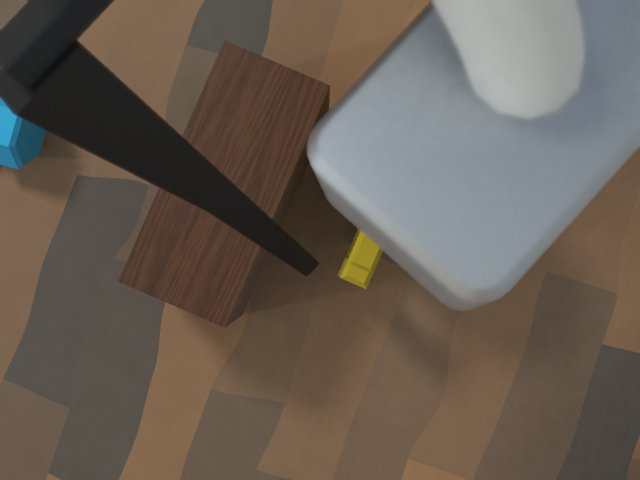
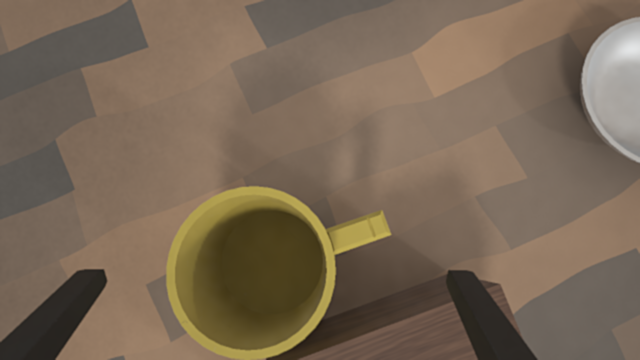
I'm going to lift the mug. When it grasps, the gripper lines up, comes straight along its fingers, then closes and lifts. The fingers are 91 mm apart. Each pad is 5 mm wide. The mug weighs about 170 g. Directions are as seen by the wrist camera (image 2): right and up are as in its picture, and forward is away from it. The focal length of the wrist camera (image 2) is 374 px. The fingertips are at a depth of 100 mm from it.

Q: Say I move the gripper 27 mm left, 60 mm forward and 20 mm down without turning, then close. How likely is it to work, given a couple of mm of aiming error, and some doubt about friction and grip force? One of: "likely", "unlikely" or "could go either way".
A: likely

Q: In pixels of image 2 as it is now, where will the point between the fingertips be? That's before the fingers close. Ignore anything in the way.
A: (230, 287)

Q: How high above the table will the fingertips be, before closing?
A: 71 mm
